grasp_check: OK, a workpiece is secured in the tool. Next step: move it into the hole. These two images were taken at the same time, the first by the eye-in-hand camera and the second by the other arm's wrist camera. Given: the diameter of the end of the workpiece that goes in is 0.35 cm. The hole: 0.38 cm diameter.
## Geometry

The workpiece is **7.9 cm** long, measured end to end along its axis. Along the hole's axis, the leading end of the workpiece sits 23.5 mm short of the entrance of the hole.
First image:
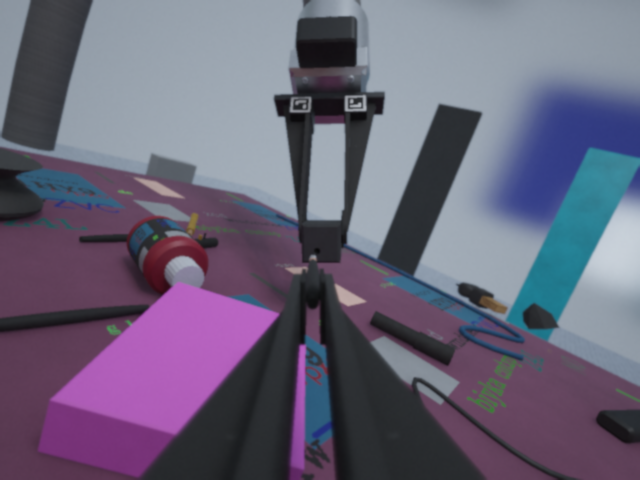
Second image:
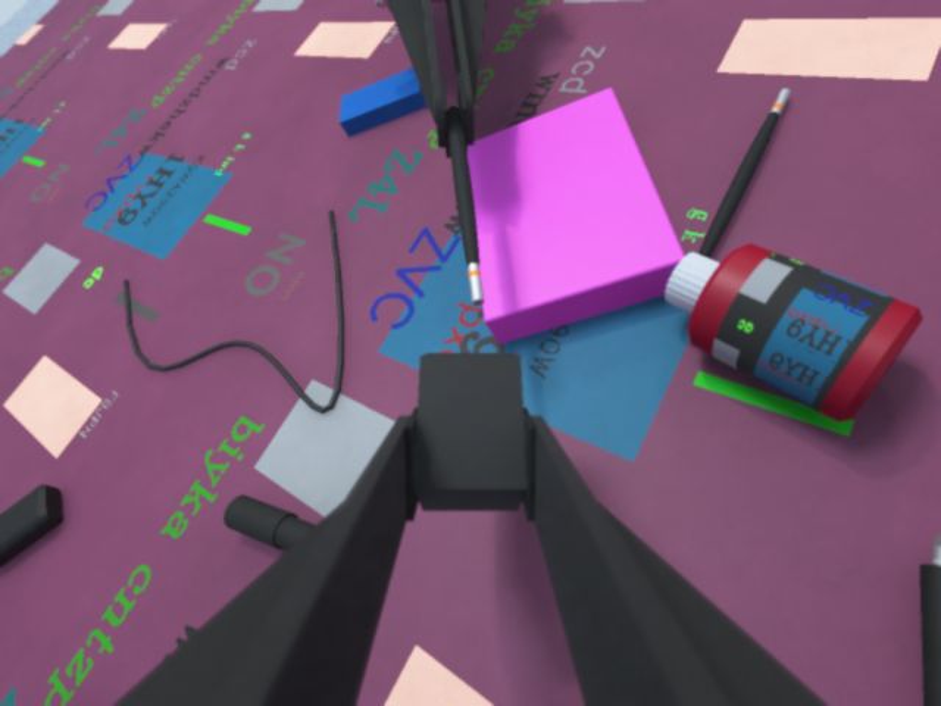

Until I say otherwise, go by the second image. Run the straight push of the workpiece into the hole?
Not yet. Swing the workpiece's rear end 6 deg right, pivoting on its tip. Then slide it straight in.
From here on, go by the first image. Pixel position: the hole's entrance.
[317, 251]
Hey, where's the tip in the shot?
[312, 258]
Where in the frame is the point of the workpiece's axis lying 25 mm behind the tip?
[312, 268]
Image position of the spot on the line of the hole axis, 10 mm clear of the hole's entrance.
[315, 254]
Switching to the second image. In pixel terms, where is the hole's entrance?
[478, 379]
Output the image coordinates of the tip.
[478, 302]
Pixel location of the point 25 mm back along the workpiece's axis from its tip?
[469, 232]
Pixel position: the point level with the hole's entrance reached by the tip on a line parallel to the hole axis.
[478, 379]
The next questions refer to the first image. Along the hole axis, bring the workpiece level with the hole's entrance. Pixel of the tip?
[317, 251]
